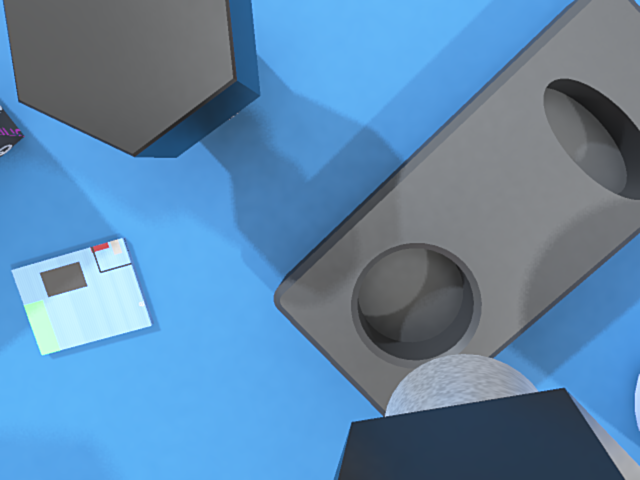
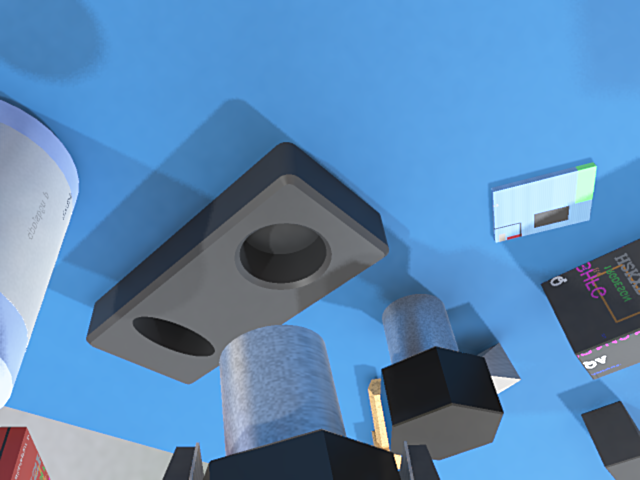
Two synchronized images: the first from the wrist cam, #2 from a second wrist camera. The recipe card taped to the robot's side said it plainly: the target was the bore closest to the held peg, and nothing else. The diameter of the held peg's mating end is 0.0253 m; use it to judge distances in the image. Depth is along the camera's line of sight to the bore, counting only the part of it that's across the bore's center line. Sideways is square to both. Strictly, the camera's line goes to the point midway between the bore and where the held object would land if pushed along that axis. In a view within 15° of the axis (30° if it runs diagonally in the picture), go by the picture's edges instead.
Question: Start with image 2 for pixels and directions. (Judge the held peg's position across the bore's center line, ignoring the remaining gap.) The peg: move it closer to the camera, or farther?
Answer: Farther
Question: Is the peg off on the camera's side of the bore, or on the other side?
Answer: the camera's side
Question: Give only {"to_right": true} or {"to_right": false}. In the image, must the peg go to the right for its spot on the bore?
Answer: {"to_right": true}
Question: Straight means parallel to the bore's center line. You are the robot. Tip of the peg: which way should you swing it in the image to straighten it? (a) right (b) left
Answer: a
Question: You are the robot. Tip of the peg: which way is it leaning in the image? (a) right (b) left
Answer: b
